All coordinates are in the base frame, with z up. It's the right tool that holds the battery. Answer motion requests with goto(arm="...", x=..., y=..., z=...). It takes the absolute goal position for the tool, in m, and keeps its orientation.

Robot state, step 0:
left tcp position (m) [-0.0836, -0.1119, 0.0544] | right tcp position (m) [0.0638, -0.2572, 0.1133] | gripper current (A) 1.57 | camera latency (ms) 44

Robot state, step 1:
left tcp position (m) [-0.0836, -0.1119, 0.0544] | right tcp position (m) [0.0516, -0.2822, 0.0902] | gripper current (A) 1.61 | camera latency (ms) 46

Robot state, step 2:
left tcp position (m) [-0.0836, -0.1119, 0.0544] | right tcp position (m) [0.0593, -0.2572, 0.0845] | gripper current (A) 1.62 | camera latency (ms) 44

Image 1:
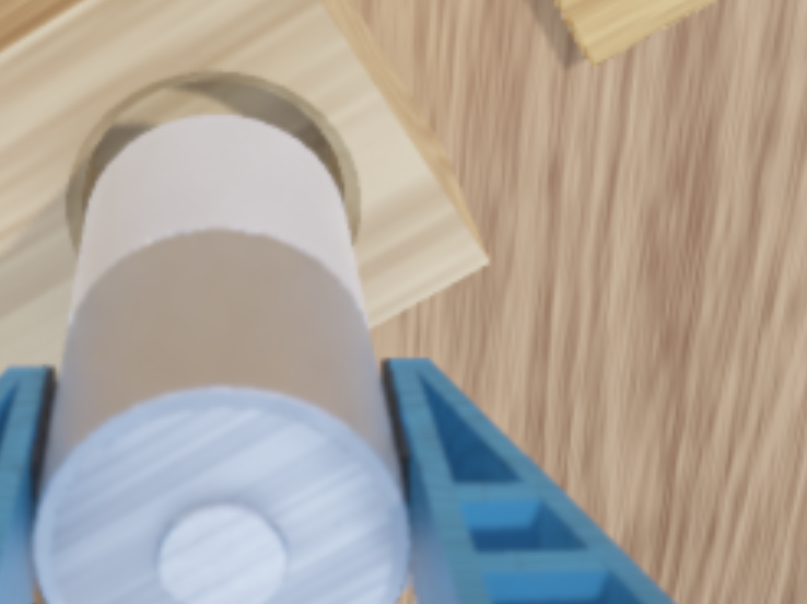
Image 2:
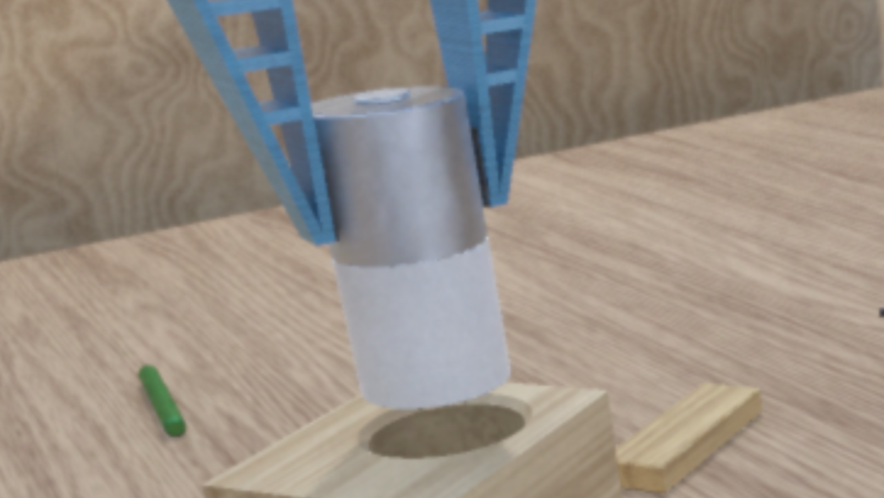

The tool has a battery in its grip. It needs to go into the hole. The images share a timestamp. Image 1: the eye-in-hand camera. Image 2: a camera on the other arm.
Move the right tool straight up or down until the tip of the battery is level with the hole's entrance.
goto(arm="right", x=0.0593, y=-0.2572, z=0.0750)

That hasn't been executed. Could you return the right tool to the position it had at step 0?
goto(arm="right", x=0.0638, y=-0.2572, z=0.1133)

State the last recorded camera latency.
44 ms
